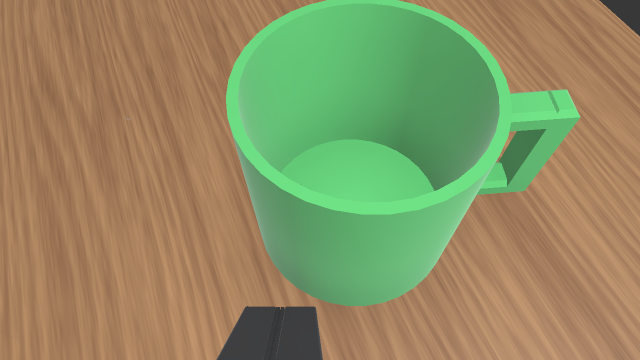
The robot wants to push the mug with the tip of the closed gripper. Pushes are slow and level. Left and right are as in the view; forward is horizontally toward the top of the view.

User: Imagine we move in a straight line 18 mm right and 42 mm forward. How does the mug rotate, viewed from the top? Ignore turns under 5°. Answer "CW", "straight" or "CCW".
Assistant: straight

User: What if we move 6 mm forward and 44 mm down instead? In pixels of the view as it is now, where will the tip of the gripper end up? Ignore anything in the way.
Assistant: (292, 339)

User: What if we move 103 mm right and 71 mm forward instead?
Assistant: (603, 104)

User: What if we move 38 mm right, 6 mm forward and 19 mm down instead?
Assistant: (418, 322)
